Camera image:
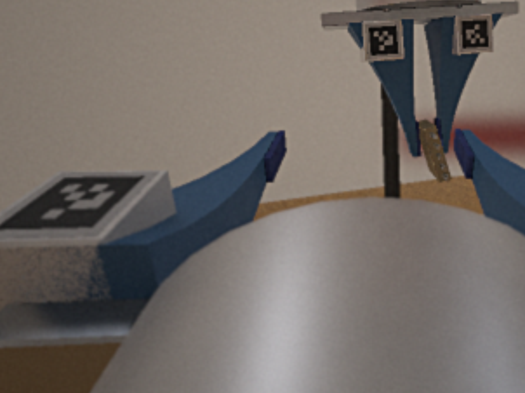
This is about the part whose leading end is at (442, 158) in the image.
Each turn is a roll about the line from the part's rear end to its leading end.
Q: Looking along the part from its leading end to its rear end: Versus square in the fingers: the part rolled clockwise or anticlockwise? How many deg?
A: 13° anticlockwise
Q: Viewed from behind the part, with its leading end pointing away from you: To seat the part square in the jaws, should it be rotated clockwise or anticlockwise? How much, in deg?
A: 13° anticlockwise
